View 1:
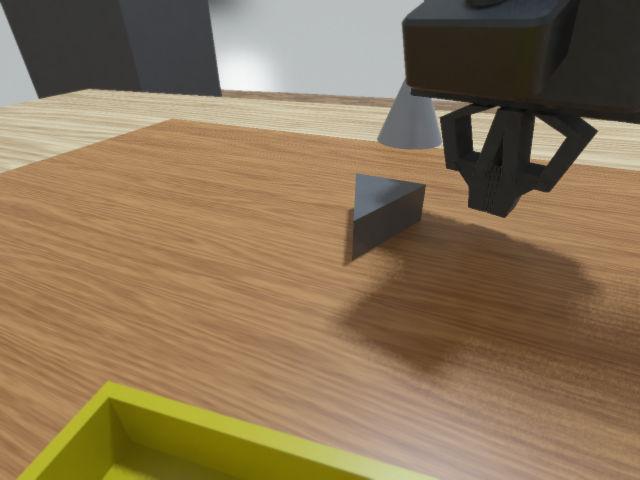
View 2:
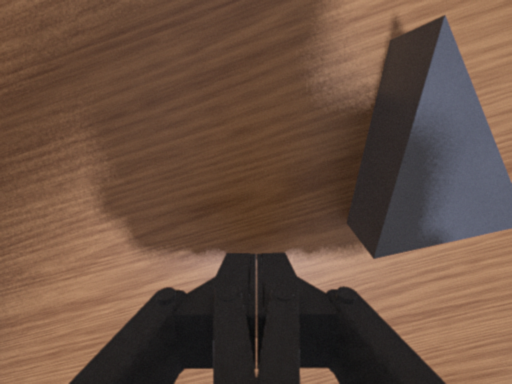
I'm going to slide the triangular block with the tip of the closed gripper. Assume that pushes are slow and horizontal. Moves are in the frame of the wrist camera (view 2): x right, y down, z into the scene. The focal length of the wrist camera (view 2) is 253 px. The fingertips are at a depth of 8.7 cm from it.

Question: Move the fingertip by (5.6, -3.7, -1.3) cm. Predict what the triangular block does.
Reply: It slides, and turns counterclockwise by about 40° (seen from above).
